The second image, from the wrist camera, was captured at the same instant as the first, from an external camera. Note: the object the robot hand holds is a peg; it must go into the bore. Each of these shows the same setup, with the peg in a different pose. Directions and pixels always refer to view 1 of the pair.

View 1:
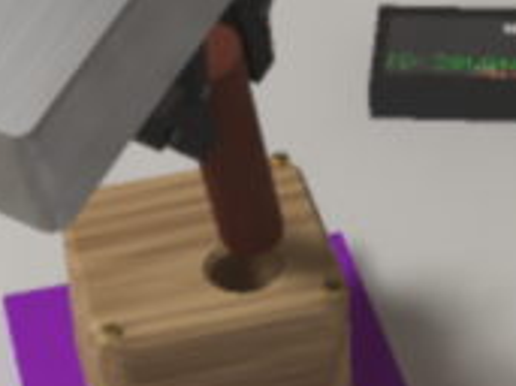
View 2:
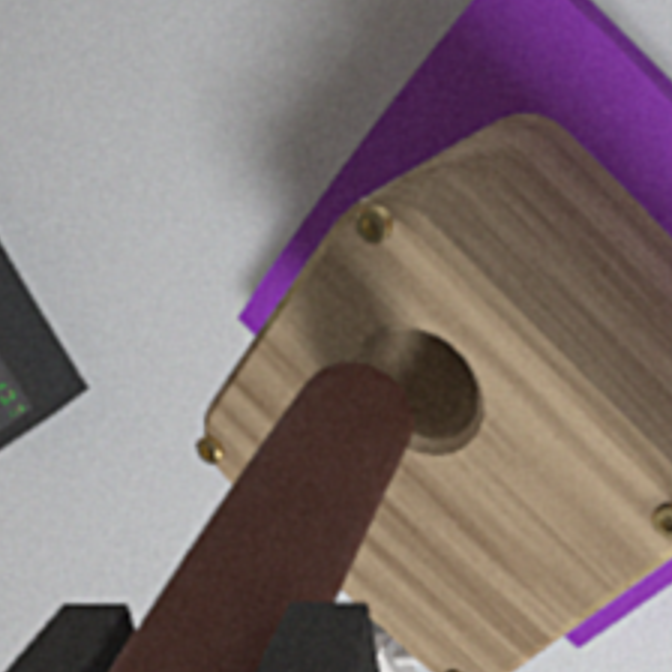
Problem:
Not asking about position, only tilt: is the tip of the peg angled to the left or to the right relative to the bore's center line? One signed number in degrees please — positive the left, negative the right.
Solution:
-6
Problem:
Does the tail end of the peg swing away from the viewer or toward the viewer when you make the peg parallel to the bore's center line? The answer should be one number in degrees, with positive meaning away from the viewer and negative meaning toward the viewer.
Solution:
18
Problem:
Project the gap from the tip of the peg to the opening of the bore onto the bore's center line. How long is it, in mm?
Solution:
9.0 mm

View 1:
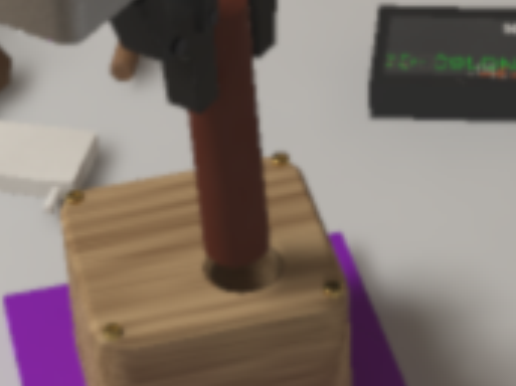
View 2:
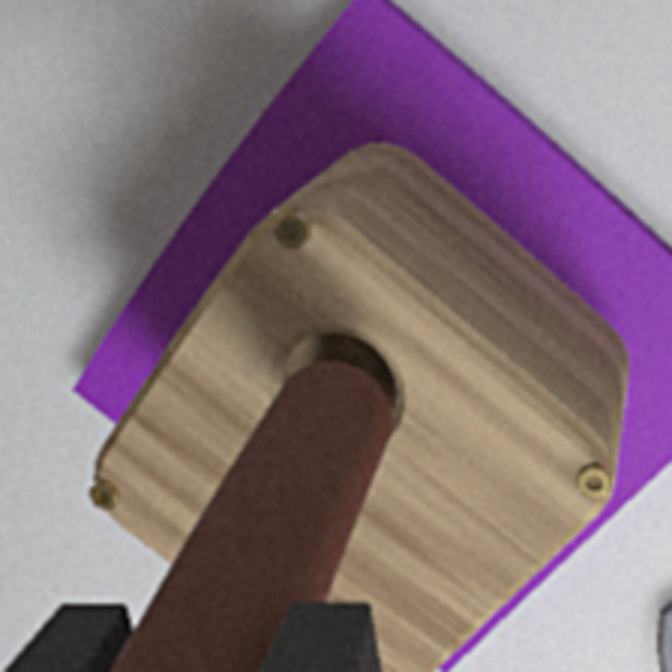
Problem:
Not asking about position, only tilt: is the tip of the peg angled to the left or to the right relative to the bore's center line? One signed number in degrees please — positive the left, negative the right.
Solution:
-2
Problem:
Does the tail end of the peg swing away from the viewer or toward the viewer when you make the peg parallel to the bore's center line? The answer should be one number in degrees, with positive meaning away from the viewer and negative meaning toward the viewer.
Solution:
2
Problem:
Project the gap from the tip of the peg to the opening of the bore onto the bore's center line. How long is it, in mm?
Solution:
10.0 mm

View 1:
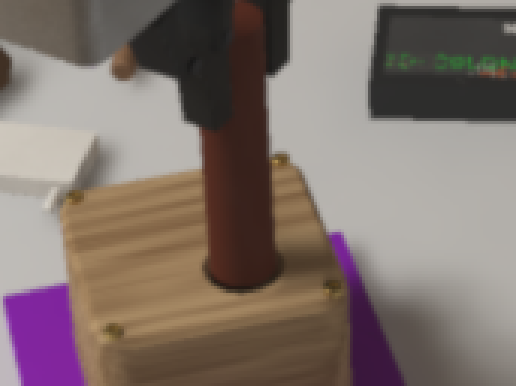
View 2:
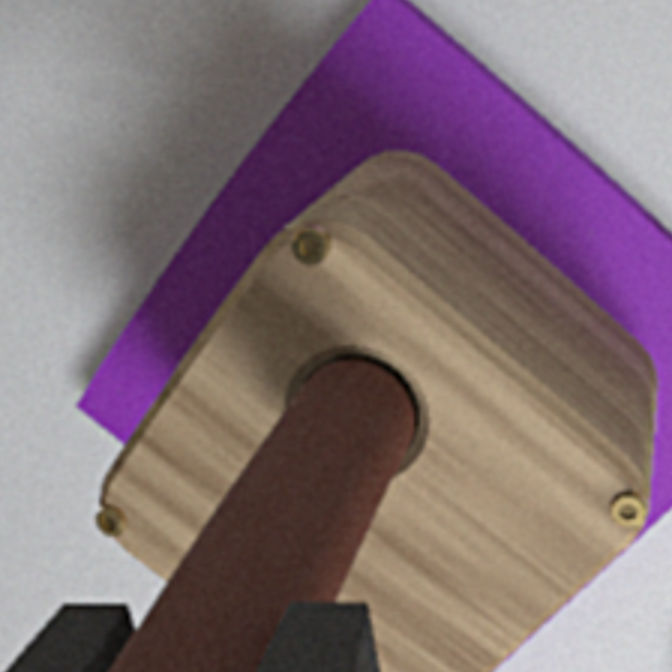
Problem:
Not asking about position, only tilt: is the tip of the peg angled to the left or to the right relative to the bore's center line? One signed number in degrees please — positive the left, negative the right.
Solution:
0
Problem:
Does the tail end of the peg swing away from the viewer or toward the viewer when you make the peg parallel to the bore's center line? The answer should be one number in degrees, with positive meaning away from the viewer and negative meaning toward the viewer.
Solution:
0
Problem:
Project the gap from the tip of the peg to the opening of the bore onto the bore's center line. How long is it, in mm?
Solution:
0.2 mm

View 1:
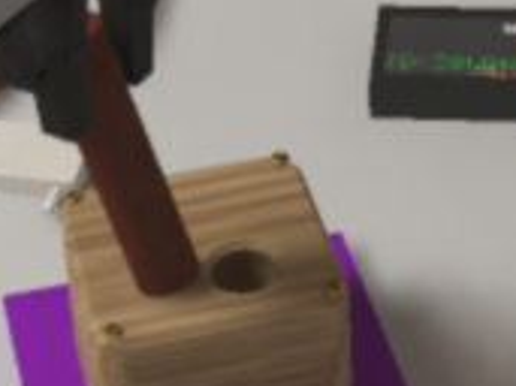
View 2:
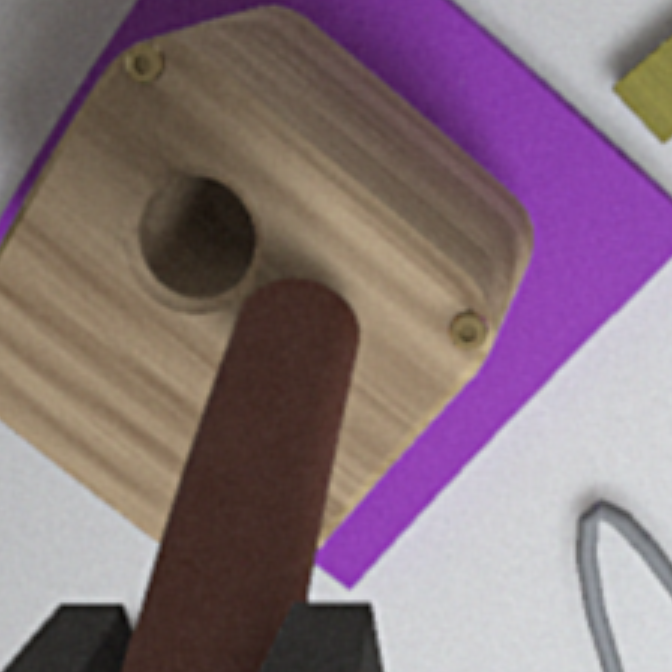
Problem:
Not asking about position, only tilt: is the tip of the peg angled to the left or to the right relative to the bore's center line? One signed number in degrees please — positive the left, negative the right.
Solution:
-14
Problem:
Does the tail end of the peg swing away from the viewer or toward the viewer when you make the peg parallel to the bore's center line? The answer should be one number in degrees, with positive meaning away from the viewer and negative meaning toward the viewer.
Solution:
-4
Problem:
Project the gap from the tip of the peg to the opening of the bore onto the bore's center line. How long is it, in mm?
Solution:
2.6 mm

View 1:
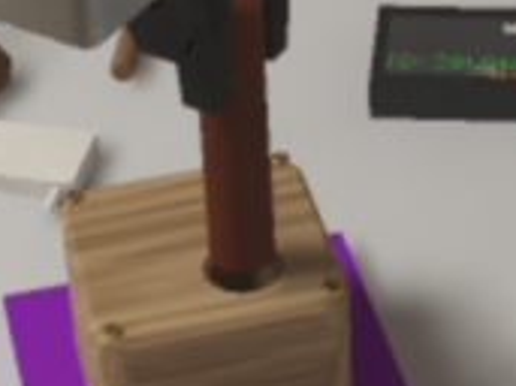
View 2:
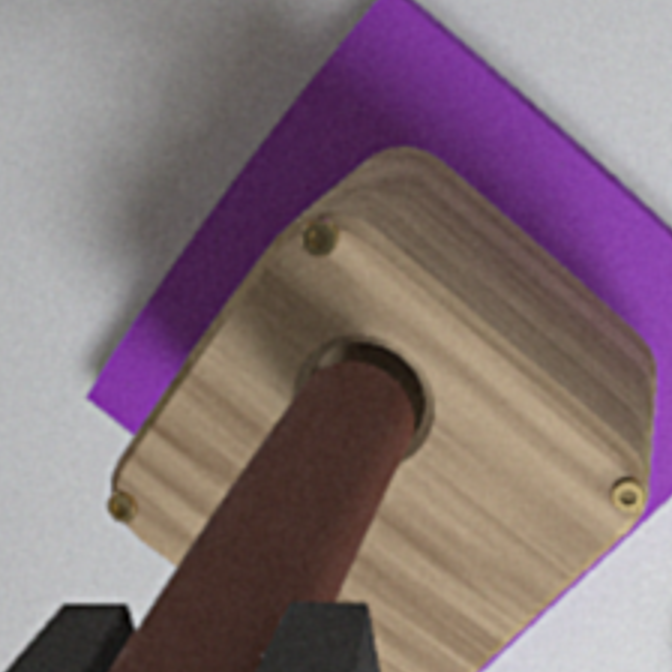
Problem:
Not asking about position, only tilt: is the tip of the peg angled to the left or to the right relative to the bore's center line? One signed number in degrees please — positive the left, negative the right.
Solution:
0
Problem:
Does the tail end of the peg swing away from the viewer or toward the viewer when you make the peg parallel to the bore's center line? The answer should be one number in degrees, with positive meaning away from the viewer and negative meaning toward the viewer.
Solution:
0
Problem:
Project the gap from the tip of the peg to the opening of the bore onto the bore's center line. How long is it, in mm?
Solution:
5.6 mm
